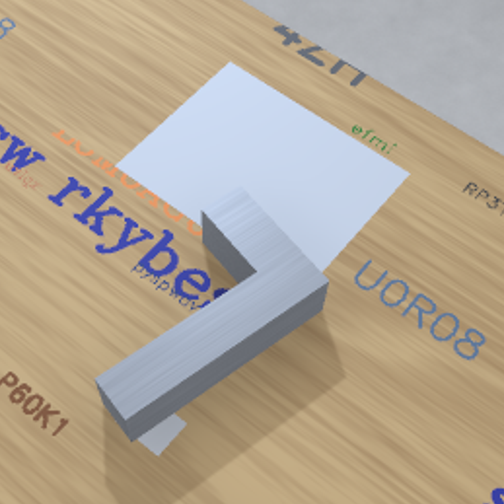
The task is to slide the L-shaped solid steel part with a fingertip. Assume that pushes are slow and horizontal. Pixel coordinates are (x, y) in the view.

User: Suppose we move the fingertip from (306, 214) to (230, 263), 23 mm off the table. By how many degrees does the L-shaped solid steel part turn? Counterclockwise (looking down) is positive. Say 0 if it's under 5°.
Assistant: 14
